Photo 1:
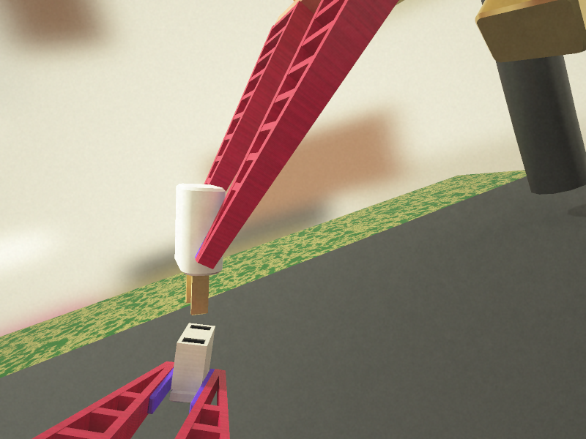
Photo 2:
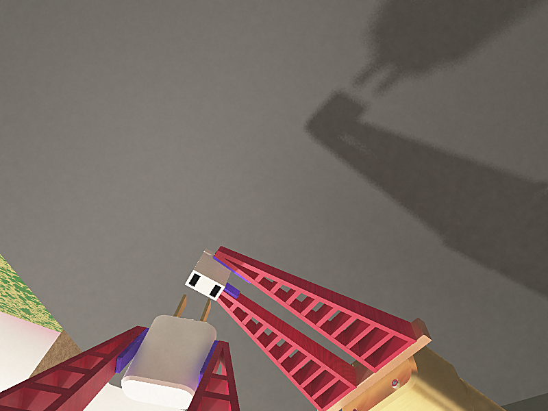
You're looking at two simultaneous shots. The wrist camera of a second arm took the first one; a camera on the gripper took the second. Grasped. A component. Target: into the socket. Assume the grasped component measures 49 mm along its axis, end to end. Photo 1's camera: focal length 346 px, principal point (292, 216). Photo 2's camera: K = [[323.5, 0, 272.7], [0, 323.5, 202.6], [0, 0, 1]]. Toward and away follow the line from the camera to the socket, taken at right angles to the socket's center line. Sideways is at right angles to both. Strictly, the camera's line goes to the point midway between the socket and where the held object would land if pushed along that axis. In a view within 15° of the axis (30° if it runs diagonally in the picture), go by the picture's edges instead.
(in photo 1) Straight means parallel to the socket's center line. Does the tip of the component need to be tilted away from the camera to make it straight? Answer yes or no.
no
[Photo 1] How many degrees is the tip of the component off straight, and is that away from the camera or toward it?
2°, away from the camera
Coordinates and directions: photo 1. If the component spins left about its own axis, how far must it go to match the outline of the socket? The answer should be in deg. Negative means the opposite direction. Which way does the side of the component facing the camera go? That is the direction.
+22
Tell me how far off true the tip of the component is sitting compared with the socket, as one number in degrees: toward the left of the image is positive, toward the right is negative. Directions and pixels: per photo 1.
-5°
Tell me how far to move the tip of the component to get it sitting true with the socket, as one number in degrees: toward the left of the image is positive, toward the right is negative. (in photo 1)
5°
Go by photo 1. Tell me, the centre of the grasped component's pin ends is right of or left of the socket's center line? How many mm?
Left, 1.7 mm
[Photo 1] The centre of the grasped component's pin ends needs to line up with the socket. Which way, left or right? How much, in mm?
Right, 1.7 mm
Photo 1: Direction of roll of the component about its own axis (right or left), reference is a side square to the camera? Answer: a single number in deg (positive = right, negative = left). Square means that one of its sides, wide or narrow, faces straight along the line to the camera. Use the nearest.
+10
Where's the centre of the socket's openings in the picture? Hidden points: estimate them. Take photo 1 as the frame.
(197, 333)
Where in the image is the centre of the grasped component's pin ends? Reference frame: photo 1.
(196, 307)
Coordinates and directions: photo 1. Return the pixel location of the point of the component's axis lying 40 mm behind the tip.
(199, 208)
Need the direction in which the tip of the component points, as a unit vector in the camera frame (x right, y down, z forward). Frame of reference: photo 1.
[-0.06, 0.99, 0.12]
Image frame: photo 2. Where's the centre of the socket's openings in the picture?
(204, 285)
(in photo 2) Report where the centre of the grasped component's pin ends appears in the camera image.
(197, 300)
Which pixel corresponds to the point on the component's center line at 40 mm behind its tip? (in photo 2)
(167, 373)
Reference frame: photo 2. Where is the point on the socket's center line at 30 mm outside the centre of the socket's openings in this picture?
(185, 325)
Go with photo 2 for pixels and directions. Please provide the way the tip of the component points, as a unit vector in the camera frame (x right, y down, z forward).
[0.10, -0.47, 0.88]
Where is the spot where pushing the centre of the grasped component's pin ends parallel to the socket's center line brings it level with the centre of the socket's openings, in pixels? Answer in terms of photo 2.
(203, 287)
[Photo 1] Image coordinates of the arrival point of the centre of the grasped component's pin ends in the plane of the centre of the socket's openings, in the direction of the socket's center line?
(193, 333)
